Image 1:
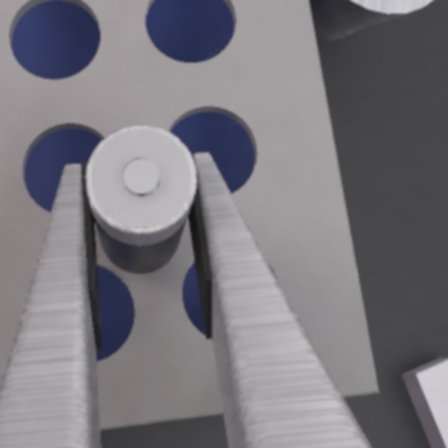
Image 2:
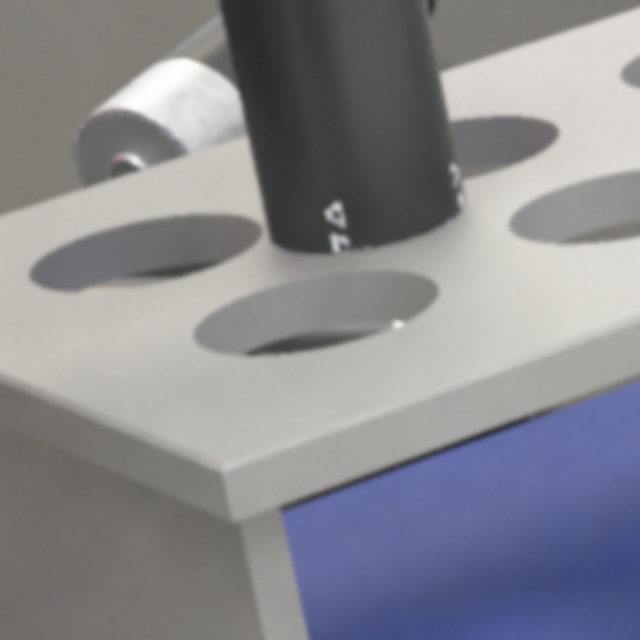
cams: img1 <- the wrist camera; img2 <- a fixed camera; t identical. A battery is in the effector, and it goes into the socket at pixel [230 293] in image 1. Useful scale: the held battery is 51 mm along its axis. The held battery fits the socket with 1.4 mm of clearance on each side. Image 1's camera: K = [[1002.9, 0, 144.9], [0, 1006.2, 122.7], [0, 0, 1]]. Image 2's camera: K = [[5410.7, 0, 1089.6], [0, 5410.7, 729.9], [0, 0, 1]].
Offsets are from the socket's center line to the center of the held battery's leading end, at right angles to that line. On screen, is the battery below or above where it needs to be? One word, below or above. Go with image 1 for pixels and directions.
above
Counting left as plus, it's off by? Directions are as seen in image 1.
16 mm
